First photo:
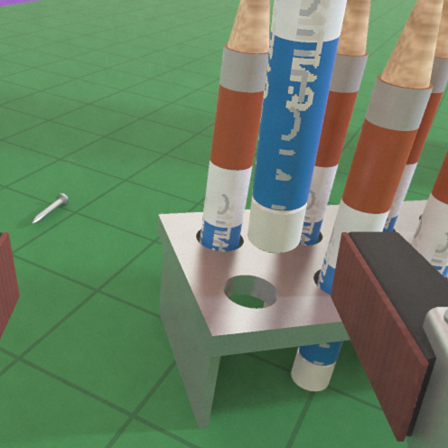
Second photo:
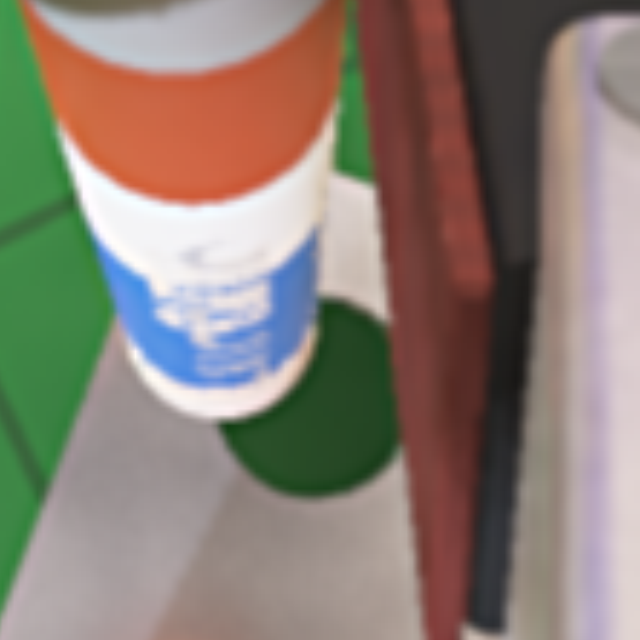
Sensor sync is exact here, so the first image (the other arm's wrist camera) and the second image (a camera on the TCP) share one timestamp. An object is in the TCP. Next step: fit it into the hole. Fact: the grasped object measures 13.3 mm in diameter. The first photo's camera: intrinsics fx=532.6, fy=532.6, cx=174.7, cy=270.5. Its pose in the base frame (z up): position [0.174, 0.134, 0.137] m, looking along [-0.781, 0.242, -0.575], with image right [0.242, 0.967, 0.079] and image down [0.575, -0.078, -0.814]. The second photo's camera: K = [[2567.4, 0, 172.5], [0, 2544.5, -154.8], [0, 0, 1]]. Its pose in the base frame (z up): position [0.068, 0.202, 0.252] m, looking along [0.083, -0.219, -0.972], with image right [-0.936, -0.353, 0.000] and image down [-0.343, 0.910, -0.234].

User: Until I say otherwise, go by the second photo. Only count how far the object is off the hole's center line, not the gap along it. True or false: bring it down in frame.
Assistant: True
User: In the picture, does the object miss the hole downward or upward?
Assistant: It misses upward in the picture.
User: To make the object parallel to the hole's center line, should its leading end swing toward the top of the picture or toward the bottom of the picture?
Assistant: up
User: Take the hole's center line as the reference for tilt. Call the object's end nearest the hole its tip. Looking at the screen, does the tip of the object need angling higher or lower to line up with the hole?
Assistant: Higher
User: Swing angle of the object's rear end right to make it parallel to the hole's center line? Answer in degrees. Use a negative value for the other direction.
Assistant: 2.0
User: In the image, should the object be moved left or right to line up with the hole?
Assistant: Right
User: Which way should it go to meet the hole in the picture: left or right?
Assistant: Right
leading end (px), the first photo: [273, 239]
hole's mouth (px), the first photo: [250, 291]
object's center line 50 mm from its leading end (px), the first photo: [304, 36]
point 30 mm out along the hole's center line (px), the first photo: [268, 201]
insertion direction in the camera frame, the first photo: [-0.08, 0.81, 0.58]
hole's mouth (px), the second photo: [315, 395]
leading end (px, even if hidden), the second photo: [220, 324]
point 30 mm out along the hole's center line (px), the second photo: [339, 385]
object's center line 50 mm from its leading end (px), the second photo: [204, 167]
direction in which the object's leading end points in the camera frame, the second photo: [0.03, 0.34, 0.94]
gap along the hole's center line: 24 mm
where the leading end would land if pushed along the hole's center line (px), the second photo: [215, 339]
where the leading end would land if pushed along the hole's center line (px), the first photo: [257, 310]
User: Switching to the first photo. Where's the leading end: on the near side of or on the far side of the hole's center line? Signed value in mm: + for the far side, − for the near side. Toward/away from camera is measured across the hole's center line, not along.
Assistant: -9
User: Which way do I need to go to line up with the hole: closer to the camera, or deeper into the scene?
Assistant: Deeper into the scene.
